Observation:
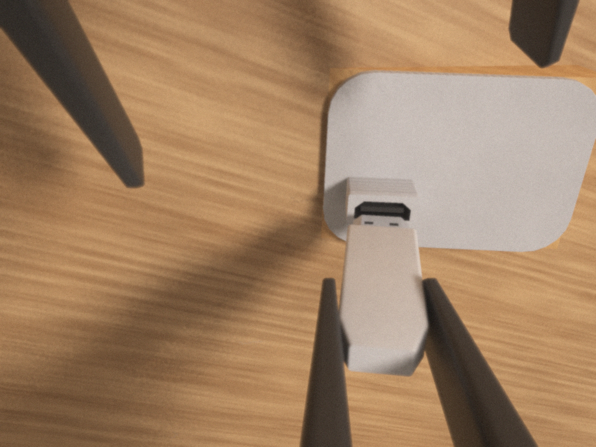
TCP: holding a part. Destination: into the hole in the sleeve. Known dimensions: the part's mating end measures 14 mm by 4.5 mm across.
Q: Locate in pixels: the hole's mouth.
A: (382, 210)

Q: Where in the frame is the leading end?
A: (380, 223)

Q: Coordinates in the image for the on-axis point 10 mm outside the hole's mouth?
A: (386, 229)

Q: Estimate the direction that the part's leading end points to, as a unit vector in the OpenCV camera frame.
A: [0.13, -0.48, 0.87]

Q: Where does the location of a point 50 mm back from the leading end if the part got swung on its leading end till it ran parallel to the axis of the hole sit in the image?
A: (404, 359)

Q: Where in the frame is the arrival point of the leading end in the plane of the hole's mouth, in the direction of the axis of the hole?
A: (379, 215)

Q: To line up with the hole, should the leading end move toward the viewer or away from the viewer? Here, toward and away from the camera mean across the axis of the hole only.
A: toward

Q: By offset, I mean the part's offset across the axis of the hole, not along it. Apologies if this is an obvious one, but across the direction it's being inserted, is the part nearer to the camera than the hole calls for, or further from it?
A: further

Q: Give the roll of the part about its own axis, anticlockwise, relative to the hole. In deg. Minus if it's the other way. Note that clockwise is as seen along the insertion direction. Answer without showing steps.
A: 1.4

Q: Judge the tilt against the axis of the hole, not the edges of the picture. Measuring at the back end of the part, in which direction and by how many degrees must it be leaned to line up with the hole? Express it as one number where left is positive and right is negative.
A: -4.6°

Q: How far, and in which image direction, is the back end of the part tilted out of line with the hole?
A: 4.6° to the left
